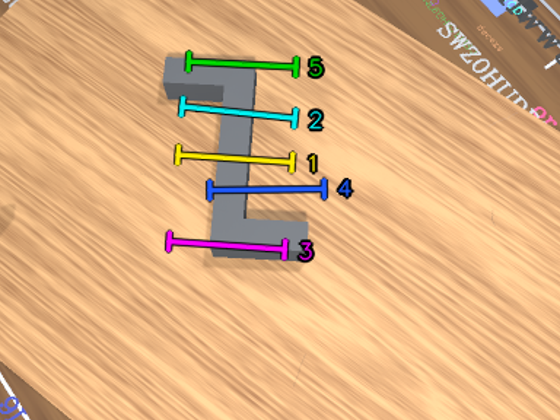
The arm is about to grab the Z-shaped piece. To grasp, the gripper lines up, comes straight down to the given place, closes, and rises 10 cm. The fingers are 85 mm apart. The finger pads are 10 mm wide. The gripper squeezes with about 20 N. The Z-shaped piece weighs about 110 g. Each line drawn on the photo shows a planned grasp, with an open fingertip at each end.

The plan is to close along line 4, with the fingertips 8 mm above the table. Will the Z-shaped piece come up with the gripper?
Yes.
